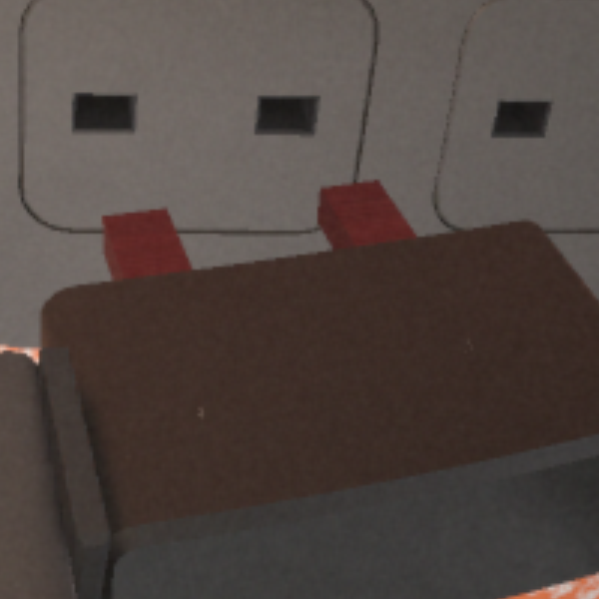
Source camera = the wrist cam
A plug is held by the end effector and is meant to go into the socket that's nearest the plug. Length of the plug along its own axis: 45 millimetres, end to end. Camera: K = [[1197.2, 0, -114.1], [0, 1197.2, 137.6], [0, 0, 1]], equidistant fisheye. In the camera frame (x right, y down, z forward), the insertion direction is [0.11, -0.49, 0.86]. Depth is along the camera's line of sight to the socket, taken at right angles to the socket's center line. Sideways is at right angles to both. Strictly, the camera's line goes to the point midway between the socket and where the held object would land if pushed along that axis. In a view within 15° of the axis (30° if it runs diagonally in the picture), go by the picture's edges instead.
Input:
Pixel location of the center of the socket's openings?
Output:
(196, 114)
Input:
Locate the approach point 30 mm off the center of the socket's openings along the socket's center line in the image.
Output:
(230, 262)
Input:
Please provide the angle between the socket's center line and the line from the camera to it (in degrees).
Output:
29.2 degrees
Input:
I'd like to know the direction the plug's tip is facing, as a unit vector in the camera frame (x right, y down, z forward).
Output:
[-0.04, -0.50, 0.87]
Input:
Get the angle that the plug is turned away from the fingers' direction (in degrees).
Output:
2.1 degrees
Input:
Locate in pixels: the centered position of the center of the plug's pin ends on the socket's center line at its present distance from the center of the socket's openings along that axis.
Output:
(225, 241)
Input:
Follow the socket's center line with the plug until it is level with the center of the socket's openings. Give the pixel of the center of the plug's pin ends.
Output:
(209, 88)
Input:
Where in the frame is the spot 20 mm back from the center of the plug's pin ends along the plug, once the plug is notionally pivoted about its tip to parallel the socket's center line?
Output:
(273, 341)
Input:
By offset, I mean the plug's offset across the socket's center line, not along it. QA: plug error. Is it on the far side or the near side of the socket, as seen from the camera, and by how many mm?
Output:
Near side, 2.9 mm
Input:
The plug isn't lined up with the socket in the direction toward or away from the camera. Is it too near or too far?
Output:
Too near
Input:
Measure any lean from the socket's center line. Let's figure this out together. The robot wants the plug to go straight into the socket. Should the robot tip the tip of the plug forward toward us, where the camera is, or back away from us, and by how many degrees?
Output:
Back away from us, 3.3 degrees.
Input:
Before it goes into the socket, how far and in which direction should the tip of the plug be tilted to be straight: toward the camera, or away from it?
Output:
3.3° away from the camera
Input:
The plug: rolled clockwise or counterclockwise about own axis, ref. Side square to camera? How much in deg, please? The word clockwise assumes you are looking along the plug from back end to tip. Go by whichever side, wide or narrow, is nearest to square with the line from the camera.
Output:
Clockwise, 25.4 degrees
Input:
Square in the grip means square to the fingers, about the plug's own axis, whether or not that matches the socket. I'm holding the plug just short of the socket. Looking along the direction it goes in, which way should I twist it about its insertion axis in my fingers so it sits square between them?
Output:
Clockwise
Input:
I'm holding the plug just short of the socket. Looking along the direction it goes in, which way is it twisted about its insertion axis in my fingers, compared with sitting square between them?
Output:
Counterclockwise
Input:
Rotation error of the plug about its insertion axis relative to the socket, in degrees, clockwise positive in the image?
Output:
-3.3
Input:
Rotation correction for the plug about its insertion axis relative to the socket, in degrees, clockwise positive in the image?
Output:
+3.3
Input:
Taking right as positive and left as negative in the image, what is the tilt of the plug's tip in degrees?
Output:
-8.2°
